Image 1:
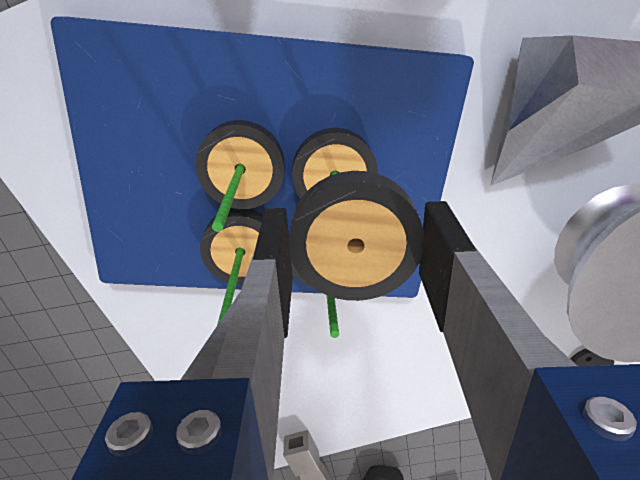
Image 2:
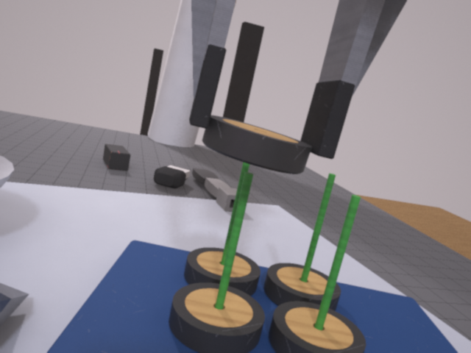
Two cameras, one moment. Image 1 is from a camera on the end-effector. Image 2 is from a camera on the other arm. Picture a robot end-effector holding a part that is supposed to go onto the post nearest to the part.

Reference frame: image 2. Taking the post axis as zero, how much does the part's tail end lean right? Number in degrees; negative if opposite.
5
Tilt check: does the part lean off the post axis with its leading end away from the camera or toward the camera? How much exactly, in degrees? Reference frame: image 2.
toward, 1°
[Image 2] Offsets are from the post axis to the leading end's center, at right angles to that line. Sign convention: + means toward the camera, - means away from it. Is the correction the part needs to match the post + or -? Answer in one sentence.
The correction is -.
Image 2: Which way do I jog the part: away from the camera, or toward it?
away
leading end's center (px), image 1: (354, 230)
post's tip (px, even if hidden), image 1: (348, 234)
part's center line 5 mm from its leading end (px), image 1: (355, 238)
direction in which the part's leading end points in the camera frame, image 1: [0.04, -0.48, 0.88]
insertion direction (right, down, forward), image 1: [-0.04, -0.47, 0.88]
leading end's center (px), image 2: (252, 156)
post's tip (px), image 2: (249, 173)
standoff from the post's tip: 7 mm
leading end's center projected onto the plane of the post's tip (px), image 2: (247, 175)
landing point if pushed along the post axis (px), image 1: (352, 219)
